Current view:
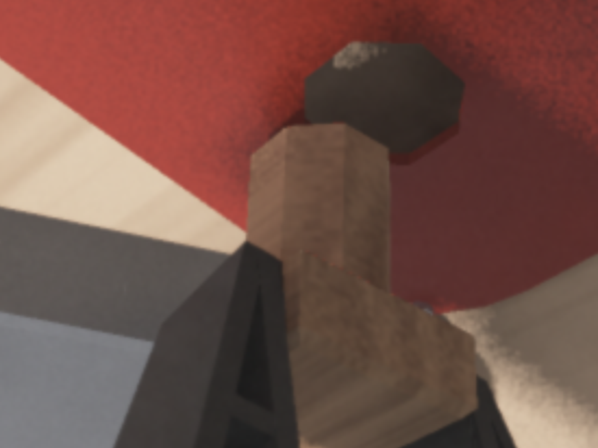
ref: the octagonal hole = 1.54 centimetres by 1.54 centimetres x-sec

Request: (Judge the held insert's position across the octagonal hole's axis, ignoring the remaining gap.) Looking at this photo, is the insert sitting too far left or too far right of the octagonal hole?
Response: It's sitting too far left.
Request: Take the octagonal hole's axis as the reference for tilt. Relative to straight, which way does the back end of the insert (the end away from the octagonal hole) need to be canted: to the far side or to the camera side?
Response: Camera side
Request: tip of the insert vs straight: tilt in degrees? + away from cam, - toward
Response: -7°
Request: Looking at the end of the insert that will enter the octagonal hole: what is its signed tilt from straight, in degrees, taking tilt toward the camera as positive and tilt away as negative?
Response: 7°
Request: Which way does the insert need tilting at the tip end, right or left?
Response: Right
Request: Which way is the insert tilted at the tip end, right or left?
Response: Left
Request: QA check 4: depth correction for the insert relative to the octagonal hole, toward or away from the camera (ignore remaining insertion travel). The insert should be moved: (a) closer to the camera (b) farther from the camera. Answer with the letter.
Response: a
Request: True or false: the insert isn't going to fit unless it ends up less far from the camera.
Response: True
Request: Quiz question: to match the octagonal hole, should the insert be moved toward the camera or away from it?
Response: Toward it
